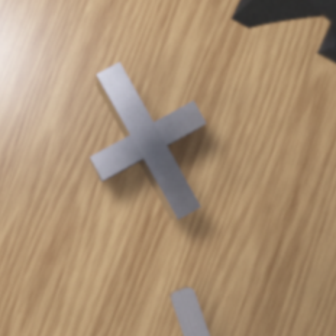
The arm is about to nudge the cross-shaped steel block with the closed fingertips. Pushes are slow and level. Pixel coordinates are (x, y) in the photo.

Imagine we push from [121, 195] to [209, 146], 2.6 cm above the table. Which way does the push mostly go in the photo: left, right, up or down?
right

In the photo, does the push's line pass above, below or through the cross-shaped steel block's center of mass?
Below it

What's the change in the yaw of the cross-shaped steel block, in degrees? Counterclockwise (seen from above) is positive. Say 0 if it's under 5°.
50
